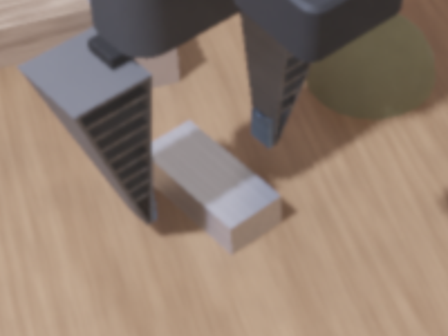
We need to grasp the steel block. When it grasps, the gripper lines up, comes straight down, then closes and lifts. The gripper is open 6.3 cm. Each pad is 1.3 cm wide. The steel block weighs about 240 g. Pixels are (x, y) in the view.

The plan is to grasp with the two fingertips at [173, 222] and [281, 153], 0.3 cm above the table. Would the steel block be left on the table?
No
